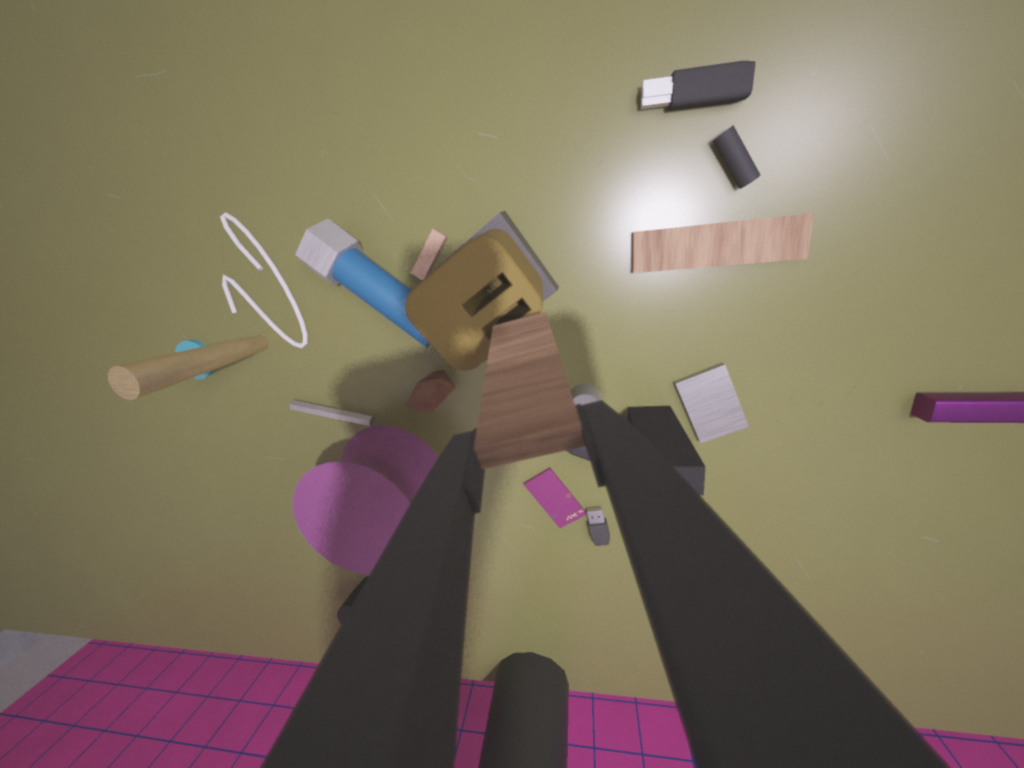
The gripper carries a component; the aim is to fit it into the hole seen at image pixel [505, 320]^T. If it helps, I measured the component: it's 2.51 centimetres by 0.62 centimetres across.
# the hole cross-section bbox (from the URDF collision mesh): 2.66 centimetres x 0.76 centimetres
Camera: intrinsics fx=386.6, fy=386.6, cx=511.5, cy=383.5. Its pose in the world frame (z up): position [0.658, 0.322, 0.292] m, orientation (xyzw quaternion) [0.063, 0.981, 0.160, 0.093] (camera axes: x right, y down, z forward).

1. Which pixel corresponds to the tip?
[520, 325]
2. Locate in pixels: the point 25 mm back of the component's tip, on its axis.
[522, 342]
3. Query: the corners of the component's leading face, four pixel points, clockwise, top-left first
[492, 325], [545, 311], [548, 324], [496, 338]
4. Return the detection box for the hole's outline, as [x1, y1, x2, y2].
[480, 298, 531, 340]
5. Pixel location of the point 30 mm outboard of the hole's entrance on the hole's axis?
[499, 339]
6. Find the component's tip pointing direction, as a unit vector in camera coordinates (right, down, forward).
[0.00, -0.42, 0.91]
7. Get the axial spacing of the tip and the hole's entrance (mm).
15.6
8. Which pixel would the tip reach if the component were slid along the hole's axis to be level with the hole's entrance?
[522, 315]
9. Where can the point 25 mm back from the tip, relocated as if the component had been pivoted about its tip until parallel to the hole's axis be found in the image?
[517, 343]
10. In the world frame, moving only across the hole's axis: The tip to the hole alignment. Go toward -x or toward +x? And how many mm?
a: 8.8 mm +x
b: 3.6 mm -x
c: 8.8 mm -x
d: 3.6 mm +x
a
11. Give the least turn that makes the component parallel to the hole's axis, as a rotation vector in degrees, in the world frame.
[0, 4, -1]
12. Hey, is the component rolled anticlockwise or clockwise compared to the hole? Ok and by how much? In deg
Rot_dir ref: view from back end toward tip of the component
23 degrees clockwise
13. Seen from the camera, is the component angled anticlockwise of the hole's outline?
No
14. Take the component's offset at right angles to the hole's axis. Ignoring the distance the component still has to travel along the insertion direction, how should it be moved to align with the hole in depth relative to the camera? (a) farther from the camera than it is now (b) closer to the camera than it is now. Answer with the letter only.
a
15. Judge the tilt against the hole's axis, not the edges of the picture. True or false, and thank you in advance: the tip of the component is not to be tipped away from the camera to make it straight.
True
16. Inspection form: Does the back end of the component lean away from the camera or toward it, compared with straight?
The back end leans 2° toward the camera.
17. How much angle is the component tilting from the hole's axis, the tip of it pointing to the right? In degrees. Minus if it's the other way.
-4
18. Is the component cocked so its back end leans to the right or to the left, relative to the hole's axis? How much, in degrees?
4 degrees right
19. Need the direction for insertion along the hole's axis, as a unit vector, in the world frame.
[0.07, -0.12, -0.99]
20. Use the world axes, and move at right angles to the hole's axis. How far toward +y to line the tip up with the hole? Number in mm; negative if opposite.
0.9
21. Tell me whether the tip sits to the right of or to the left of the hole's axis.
Right
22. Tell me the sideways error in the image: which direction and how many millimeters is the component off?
Right, 7.7 mm
